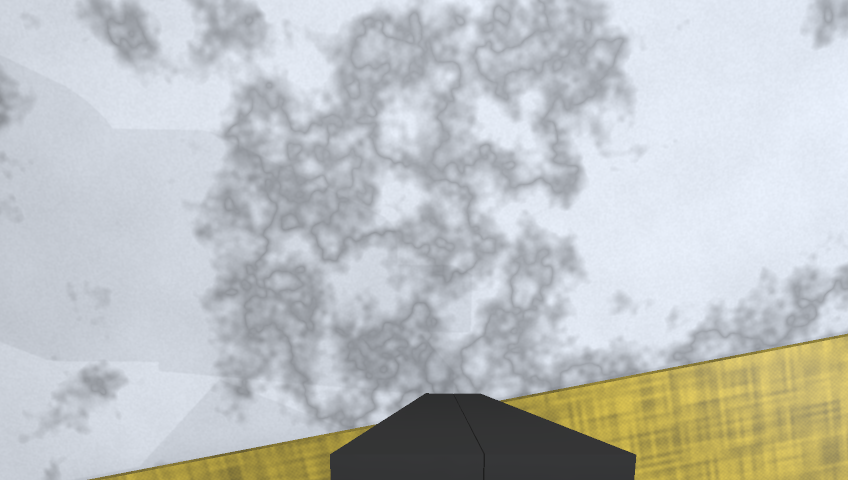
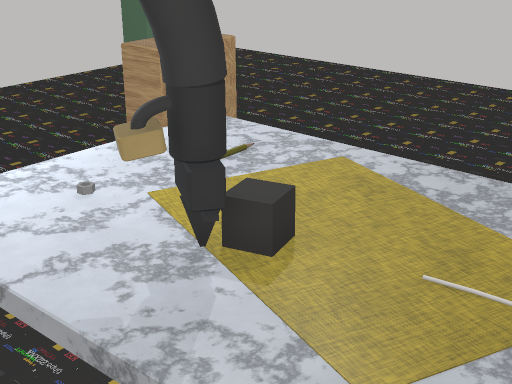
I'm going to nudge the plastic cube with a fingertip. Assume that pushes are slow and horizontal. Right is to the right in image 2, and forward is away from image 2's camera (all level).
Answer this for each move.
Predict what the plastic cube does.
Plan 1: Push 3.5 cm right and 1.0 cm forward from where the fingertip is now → It slides along with almost no turn.
